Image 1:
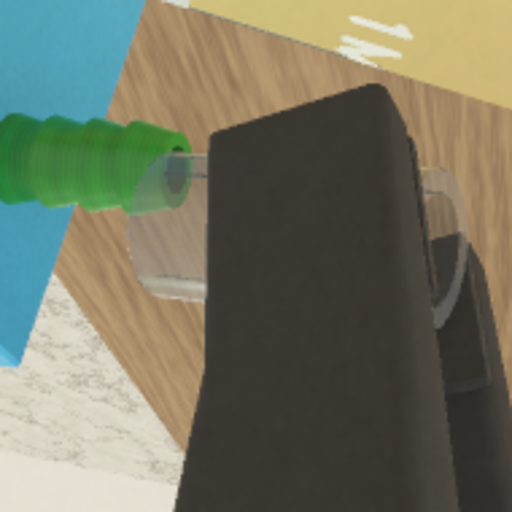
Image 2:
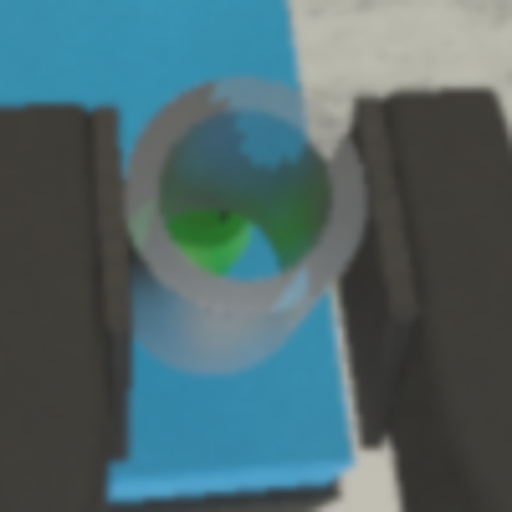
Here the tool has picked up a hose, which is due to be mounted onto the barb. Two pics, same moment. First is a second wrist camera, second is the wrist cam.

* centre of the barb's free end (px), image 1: (177, 170)
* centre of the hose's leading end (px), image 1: (168, 224)
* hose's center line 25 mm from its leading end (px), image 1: (403, 246)
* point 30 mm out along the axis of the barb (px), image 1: (471, 190)
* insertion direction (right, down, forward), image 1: [-0.93, -0.06, 0.36]
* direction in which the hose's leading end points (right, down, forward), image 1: [-0.86, -0.05, 0.50]
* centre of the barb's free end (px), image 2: (202, 198)
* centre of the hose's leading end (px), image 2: (209, 277)
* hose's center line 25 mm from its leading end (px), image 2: (240, 205)
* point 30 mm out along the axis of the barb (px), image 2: (300, 51)
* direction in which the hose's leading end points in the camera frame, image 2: [-0.02, 0.26, 0.96]
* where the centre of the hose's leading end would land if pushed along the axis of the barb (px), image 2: (206, 281)
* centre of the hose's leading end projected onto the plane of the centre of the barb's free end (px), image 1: (158, 223)
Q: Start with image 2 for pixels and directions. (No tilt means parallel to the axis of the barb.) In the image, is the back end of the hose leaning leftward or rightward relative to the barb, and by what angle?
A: Leftward, 7°
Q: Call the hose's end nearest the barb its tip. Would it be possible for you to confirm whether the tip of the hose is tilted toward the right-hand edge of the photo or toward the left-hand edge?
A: It is tilted toward the right-hand edge.
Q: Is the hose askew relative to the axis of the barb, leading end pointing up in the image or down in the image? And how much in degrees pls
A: up, 5°
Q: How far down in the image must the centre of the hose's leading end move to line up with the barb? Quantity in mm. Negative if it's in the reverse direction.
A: -6.3
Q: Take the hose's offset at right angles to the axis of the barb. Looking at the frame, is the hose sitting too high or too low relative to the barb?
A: Too low
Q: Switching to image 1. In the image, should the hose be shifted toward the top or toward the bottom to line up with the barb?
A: Toward the top
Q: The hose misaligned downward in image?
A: Yes
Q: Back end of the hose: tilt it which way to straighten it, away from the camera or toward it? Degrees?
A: Away from the camera, 9°
